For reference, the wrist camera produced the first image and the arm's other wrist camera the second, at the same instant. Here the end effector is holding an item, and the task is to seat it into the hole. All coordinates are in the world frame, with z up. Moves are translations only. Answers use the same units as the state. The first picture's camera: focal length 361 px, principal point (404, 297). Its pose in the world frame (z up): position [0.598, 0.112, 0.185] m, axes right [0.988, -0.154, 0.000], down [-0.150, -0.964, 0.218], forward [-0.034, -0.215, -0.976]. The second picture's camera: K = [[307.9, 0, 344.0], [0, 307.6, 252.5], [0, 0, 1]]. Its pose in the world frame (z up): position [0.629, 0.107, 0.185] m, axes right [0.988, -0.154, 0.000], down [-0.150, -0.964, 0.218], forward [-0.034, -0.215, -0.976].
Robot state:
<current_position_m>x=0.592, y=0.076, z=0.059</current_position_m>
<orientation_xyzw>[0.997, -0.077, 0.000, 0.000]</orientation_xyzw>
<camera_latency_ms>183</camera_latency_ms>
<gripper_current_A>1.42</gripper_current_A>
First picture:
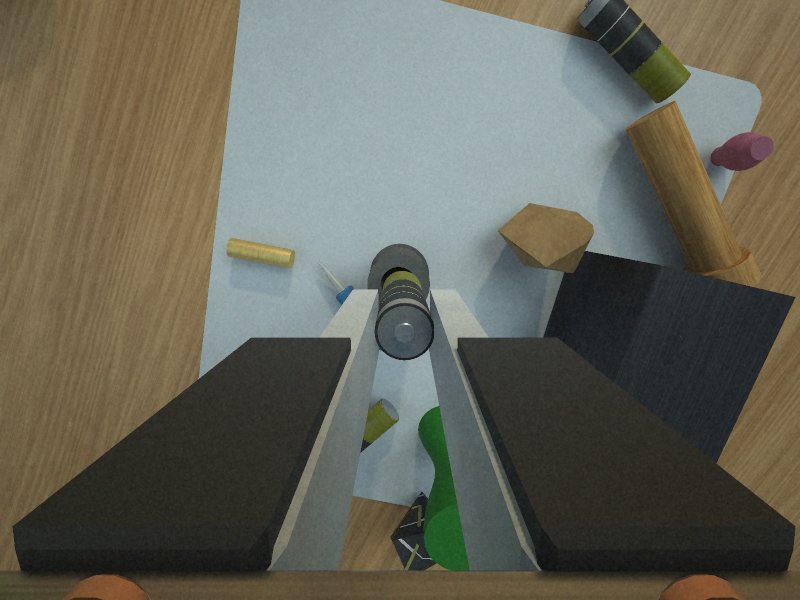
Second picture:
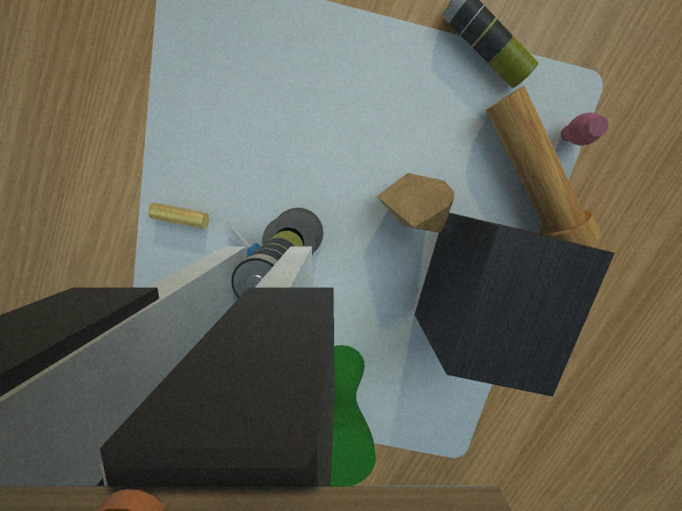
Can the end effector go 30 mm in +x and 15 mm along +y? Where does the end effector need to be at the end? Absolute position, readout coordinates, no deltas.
x=0.622, y=0.091, z=0.059

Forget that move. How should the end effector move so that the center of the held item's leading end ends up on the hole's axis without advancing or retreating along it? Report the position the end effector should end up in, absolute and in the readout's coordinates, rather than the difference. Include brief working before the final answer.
Now at x=0.592, y=0.076, z=0.059
Move by x=-0.002, y=0.000, z=0.000
x: 0.592 - 0.002 = 0.590
y: 0.076 + 0.000 = 0.076
z: 0.059 + 0.000 = 0.059
Answer: x=0.590, y=0.076, z=0.059
